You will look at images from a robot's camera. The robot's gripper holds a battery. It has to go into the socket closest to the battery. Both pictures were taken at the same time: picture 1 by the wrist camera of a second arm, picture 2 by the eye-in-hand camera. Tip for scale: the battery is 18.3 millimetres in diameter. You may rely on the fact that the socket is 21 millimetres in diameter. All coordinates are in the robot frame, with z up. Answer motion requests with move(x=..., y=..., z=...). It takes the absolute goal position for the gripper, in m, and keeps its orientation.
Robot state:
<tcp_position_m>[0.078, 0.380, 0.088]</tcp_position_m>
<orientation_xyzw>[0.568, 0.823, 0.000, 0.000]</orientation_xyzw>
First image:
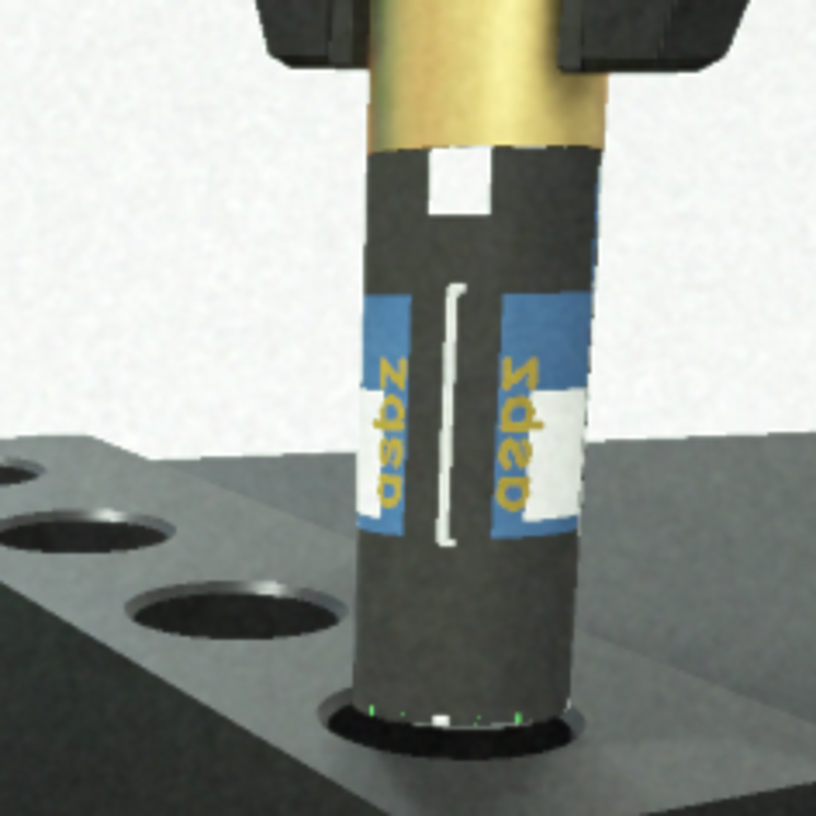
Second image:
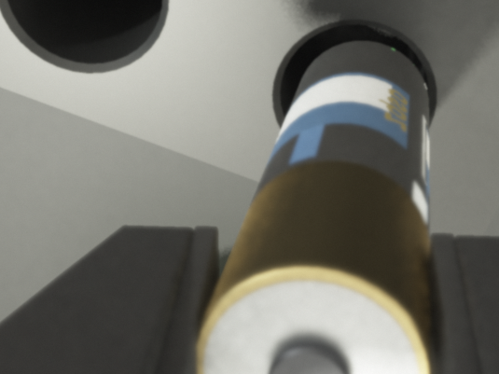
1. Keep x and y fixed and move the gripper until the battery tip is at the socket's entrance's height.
move(x=0.078, y=0.380, z=0.087)
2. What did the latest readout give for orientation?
[0.568, 0.823, 0.000, 0.000]
